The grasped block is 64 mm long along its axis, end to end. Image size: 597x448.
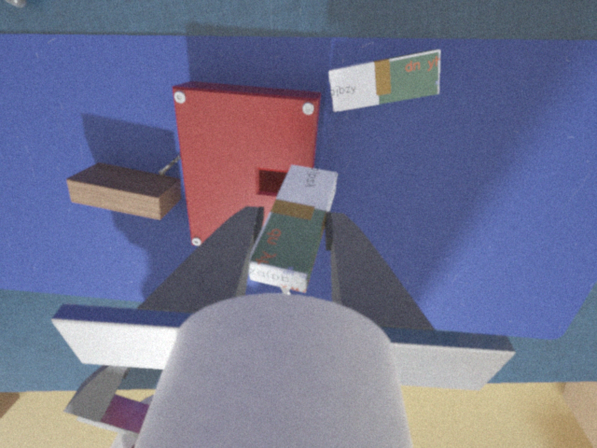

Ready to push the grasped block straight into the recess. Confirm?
Not yet. Tilt the grasped block's tail end 3° right and 19° toward the camera, pivoting on its leading end. Move the grasped block 1.92 cm left and 2.84 cm away from the camera. Then guide it straight in.

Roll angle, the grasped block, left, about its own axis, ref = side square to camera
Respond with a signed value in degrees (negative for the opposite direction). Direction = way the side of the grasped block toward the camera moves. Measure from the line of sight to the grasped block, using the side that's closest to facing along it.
14

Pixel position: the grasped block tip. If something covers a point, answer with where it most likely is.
(313, 177)

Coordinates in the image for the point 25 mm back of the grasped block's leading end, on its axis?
(301, 210)

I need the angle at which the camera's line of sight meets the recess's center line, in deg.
25

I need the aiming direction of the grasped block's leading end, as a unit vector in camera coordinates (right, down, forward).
[0.26, -0.72, 0.65]

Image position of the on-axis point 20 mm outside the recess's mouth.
(272, 196)

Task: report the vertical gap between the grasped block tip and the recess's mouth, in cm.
4.03

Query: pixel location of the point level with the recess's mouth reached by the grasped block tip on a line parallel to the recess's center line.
(318, 154)
